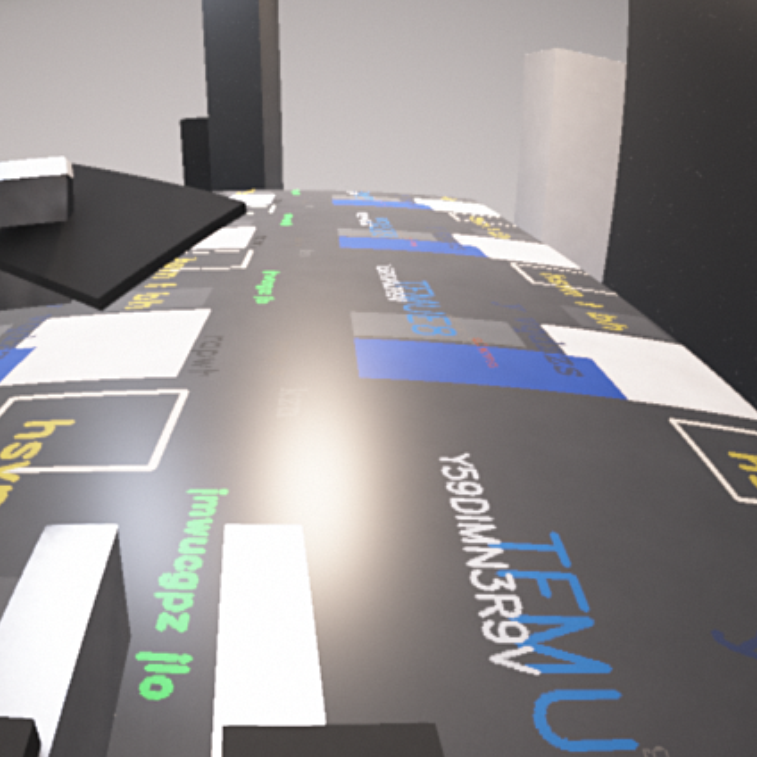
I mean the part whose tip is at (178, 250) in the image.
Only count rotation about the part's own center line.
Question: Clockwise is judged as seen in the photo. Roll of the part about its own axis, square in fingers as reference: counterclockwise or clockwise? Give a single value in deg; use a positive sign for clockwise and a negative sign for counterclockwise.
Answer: -18
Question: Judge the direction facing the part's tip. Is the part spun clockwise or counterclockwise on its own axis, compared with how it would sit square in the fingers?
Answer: Counterclockwise
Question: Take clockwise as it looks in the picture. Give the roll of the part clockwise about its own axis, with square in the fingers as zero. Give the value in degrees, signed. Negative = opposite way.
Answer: -18
